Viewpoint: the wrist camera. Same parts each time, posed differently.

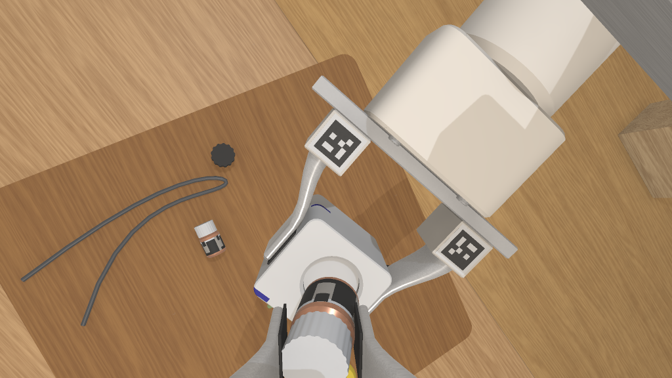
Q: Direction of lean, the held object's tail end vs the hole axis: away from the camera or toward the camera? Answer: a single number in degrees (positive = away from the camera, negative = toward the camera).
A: 1
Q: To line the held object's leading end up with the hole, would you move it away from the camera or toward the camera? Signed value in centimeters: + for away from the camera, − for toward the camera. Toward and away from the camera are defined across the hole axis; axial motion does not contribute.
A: -0.2
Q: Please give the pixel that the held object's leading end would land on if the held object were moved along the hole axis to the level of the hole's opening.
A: [331, 290]

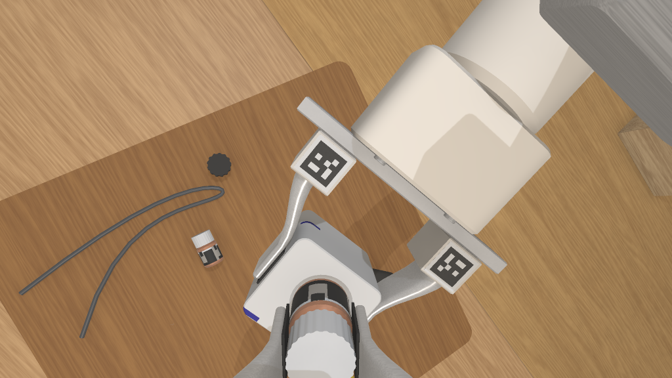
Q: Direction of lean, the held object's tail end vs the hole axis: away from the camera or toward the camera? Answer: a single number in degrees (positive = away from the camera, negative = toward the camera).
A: -2
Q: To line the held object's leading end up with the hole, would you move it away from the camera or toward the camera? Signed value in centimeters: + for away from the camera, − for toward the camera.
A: 0.4
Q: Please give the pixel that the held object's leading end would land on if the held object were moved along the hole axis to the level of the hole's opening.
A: [320, 295]

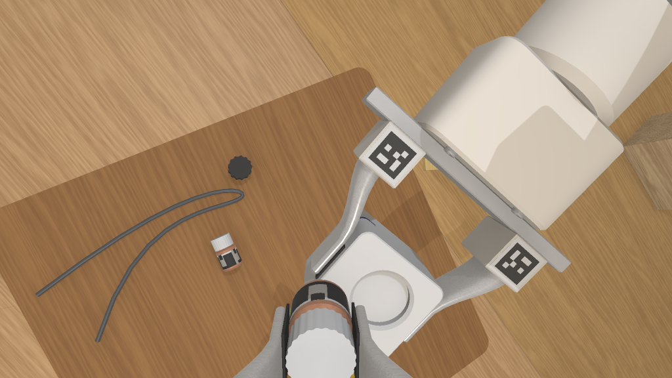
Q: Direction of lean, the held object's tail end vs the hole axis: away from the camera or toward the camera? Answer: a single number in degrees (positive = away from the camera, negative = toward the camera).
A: -3
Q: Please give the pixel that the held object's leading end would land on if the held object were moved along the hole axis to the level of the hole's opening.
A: [320, 302]

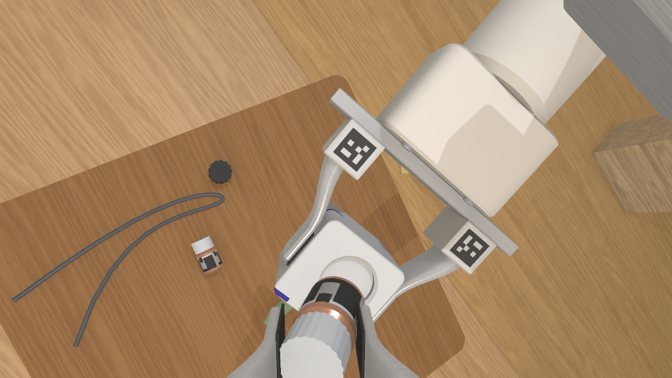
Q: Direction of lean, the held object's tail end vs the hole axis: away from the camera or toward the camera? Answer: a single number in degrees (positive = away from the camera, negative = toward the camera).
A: 1
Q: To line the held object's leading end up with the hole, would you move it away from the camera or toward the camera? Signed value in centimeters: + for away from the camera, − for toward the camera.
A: 0.2
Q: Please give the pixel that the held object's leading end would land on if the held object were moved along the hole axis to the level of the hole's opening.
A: [334, 283]

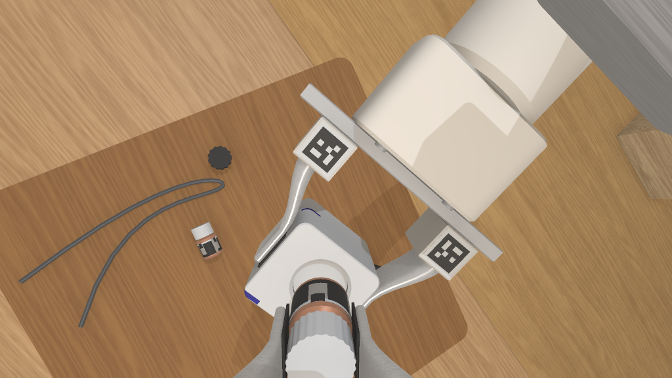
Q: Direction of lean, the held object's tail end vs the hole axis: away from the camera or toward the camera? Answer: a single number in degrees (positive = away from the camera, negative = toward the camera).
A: 0
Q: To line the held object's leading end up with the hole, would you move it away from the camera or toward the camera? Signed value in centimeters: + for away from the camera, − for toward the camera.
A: 0.0
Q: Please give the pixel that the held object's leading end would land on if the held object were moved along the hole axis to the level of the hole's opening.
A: [320, 288]

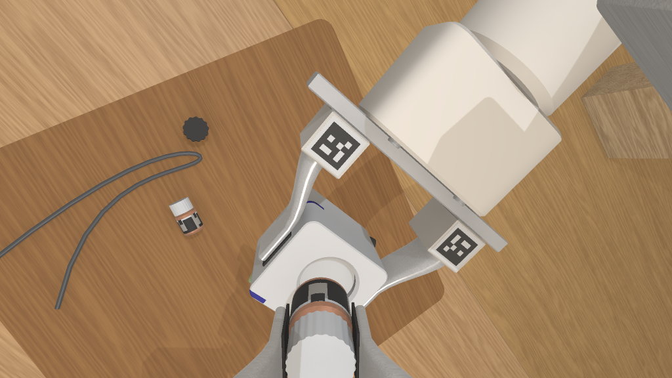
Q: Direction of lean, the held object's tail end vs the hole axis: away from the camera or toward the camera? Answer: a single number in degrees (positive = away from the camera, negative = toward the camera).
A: -7
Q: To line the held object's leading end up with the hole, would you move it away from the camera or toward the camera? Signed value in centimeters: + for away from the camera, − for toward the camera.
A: -0.1
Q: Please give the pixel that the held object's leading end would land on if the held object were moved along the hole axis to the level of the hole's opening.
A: [319, 289]

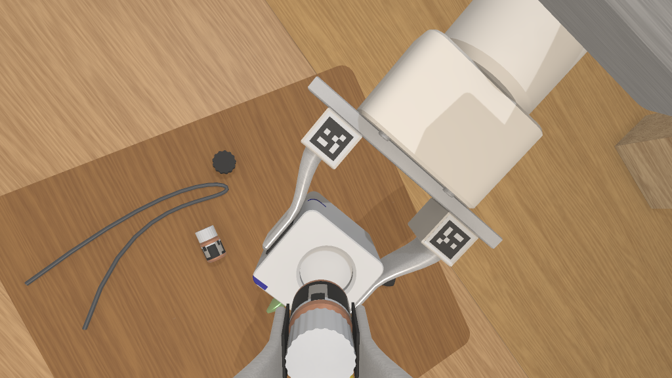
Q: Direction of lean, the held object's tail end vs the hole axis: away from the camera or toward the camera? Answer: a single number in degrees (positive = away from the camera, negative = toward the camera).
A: -2
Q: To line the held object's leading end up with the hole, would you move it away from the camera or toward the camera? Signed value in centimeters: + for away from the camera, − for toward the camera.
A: -0.5
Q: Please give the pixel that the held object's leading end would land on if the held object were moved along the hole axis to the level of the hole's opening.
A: [320, 286]

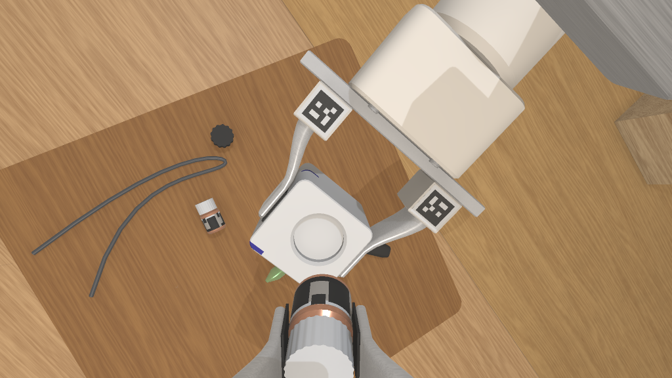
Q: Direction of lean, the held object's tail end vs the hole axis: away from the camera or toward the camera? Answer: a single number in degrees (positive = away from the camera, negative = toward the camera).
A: 6
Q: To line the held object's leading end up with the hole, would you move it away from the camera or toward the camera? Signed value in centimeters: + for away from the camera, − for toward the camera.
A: -1.0
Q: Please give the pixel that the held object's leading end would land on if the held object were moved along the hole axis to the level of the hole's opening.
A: [322, 261]
